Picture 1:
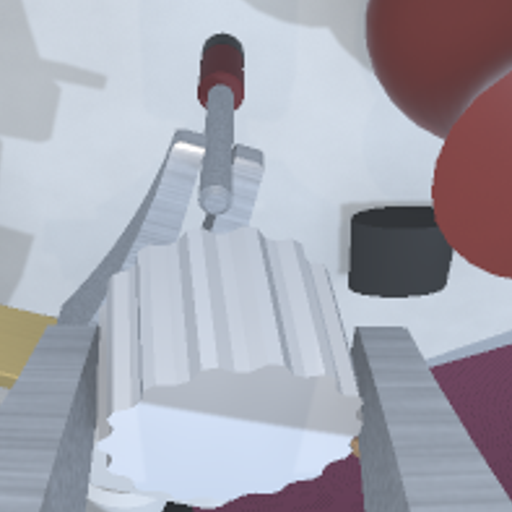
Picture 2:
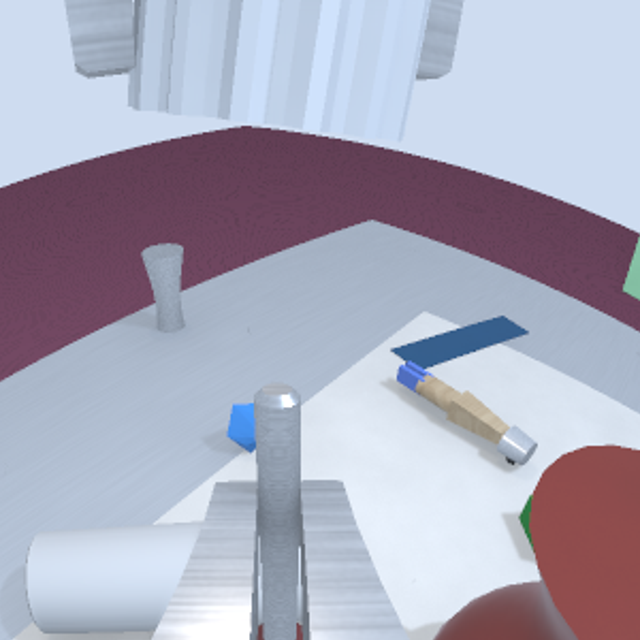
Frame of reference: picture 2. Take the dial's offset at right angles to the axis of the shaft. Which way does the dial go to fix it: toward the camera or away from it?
Toward the camera, 3.9 mm.
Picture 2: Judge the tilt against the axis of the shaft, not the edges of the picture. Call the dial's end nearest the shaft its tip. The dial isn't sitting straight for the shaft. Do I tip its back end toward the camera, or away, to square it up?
Away
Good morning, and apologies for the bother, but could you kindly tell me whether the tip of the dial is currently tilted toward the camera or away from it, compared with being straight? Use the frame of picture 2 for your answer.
Away
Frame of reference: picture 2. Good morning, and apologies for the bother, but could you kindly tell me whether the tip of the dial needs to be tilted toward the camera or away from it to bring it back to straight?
Toward
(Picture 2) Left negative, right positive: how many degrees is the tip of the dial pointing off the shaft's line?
-10°
